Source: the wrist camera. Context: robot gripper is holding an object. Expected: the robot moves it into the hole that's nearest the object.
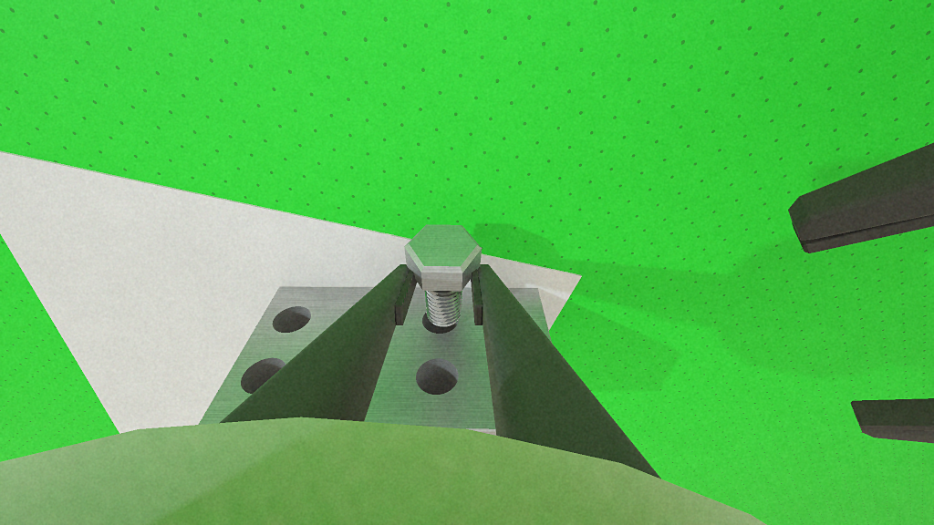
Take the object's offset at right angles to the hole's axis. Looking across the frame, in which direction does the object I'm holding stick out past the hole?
To the right.

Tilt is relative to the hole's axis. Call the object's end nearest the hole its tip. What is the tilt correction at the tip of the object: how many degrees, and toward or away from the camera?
10° toward the camera

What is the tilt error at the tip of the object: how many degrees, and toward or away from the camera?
10° away from the camera

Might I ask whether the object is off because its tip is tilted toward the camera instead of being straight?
No
